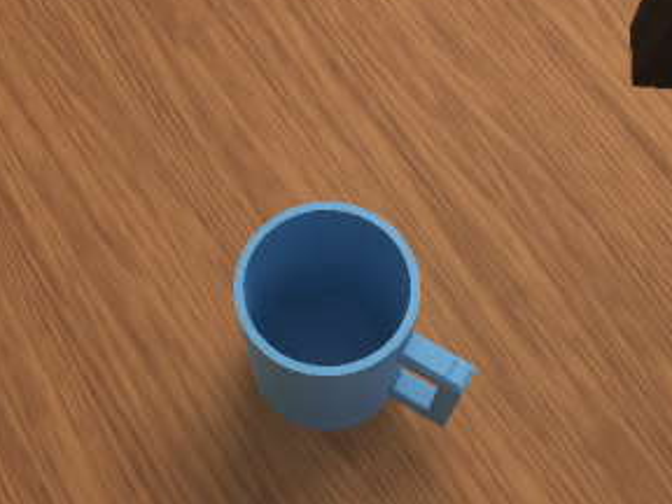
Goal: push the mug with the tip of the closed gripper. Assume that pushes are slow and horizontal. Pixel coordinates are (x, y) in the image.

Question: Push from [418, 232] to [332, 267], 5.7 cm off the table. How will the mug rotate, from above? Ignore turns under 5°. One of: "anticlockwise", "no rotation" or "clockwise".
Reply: anticlockwise
